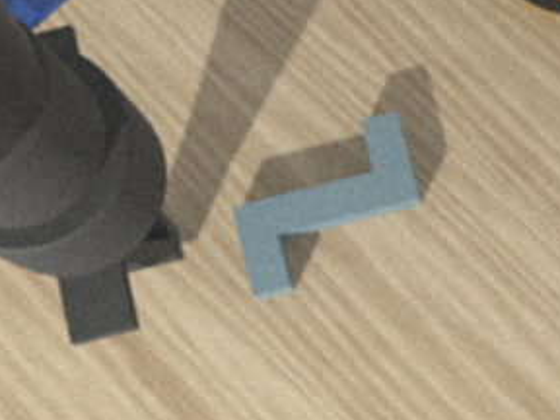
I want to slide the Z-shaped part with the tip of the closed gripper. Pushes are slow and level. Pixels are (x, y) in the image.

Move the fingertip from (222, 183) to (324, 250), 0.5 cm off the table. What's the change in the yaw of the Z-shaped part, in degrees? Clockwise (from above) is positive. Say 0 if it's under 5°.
-42
